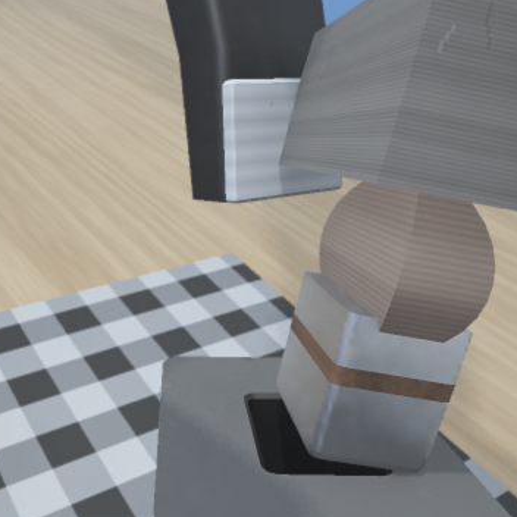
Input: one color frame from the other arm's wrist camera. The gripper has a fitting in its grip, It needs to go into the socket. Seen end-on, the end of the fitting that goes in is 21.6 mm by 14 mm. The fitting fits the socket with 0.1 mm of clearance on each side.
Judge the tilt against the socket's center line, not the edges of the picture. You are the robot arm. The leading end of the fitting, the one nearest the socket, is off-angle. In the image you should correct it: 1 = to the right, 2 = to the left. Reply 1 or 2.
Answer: 1

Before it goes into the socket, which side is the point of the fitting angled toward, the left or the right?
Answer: It's angled toward the left.

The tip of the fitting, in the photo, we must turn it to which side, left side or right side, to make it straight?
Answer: right

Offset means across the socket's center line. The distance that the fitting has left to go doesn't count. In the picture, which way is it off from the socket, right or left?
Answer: right

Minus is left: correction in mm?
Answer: -3.9 mm

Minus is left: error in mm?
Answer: 3.9 mm

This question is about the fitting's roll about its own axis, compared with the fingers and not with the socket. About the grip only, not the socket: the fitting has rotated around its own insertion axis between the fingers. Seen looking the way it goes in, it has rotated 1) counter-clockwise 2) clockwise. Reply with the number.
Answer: 2

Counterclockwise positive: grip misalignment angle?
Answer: -29°

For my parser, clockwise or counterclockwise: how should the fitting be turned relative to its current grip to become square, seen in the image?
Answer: counterclockwise

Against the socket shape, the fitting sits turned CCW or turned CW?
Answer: CCW

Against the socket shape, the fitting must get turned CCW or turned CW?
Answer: CW

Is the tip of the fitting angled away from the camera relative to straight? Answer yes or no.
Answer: no
